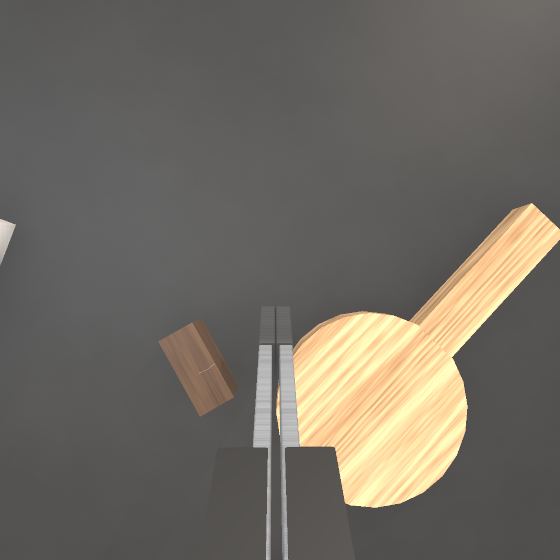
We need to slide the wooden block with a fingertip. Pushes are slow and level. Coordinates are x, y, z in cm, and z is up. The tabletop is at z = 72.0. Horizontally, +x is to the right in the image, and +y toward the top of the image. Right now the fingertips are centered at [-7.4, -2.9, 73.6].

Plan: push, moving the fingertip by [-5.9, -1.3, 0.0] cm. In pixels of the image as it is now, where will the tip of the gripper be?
[167, 346]

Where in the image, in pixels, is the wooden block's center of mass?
[200, 364]

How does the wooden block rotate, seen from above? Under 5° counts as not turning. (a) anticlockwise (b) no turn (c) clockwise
a

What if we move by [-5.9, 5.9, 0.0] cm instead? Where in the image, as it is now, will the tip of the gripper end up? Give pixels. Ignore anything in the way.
[169, 216]

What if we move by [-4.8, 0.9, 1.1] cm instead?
[182, 308]
